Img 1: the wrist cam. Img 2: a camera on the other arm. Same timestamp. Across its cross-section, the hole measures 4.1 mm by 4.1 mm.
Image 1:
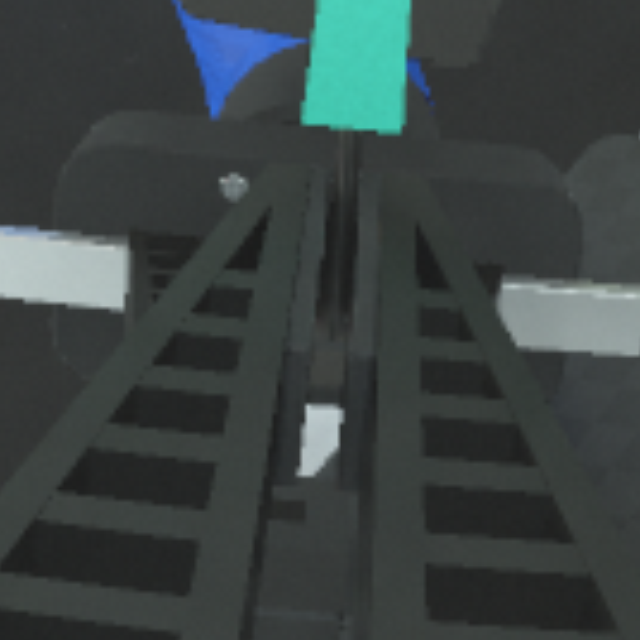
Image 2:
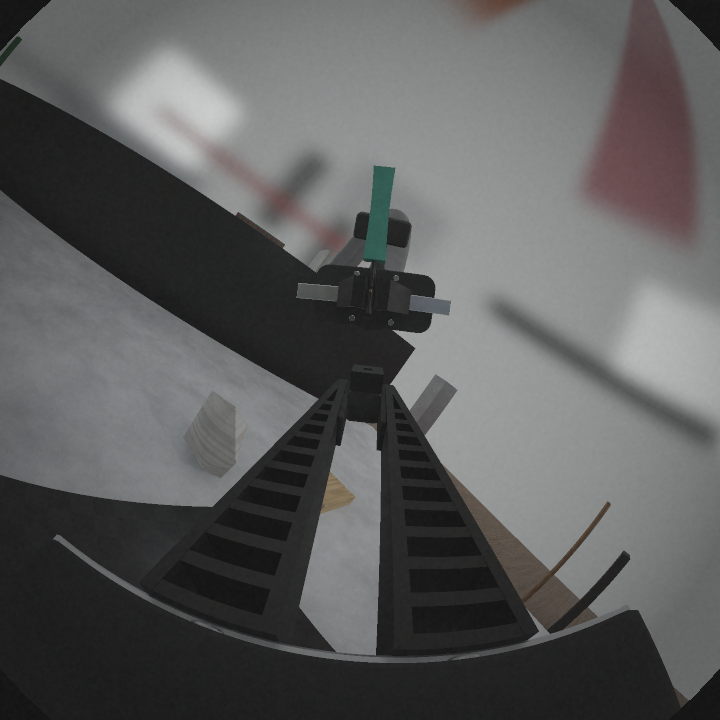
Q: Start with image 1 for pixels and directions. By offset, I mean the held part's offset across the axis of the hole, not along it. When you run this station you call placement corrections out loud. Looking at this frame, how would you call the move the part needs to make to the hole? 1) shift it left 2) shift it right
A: 1
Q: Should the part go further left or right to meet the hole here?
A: left
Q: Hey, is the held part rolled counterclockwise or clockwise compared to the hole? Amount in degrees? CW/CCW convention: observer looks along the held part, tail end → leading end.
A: Unclear from this view: somewhere between 50° clockwise and 8° counterclockwise. I'd look again from closer, or from another side.
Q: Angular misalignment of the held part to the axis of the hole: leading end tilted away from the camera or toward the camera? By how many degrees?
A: 0°
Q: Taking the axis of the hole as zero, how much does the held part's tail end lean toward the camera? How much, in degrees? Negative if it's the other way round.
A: 0
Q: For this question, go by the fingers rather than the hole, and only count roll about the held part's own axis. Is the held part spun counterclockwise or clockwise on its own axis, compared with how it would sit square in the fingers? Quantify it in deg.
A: Unclear from this view: probably between 43° clockwise and 15° counterclockwise. A closer look or another angle would help.
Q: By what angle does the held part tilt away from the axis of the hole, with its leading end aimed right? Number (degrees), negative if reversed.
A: 0
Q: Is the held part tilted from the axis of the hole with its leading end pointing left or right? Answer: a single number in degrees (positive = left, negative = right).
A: 0
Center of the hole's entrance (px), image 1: (288, 510)
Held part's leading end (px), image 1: (325, 382)
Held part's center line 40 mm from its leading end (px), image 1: (361, 27)
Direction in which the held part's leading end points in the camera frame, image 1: [-0.09, 0.93, 0.35]
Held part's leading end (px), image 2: (366, 330)
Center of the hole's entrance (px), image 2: (367, 369)
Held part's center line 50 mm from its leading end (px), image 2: (378, 221)
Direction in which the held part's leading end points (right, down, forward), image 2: [-0.11, 0.97, 0.20]
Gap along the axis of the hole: 17.7 mm
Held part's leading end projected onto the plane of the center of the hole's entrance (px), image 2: (362, 368)
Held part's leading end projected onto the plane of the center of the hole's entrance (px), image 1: (311, 512)
